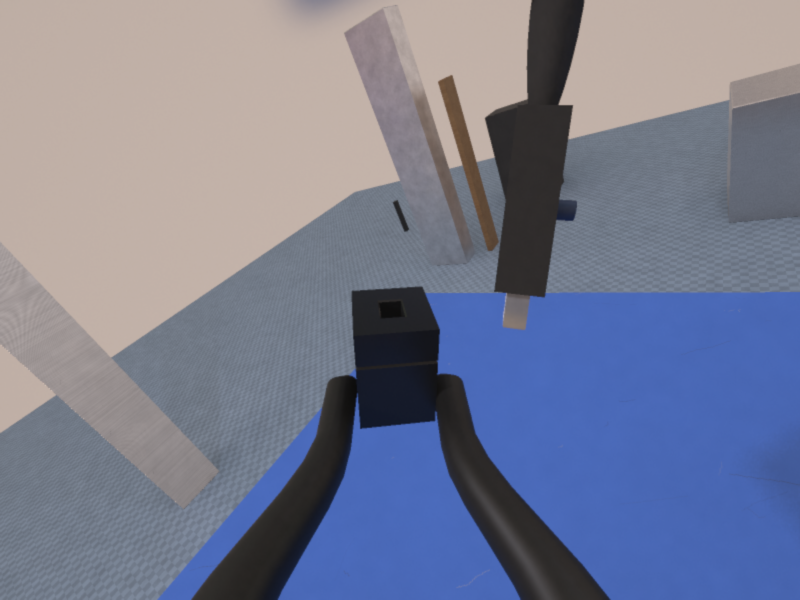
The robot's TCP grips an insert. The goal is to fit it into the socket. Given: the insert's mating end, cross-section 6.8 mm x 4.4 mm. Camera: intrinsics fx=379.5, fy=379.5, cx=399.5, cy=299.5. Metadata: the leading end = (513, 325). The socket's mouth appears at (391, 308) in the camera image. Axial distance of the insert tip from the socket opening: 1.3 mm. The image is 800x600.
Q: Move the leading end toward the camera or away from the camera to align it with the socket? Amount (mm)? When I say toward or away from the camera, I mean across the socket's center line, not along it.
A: away, 6.0 mm

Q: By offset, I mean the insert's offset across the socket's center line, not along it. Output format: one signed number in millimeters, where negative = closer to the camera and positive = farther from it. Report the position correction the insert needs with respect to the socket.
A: 6.0

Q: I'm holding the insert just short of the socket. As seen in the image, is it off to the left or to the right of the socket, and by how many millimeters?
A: To the right, 26.4 mm

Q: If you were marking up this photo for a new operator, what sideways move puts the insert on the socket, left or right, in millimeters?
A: Left, 26.4 mm

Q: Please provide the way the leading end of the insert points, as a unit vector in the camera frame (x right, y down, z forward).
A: [-0.09, 0.98, 0.15]

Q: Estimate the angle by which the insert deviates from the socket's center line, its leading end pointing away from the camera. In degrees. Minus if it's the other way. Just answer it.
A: -20

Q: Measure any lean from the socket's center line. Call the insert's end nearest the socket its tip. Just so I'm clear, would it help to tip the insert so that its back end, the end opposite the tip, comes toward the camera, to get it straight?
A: Yes

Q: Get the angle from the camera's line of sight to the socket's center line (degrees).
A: 60°

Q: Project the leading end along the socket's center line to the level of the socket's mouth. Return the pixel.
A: (512, 330)

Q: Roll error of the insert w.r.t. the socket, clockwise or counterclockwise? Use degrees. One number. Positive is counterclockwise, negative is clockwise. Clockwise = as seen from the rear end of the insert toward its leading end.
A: -23
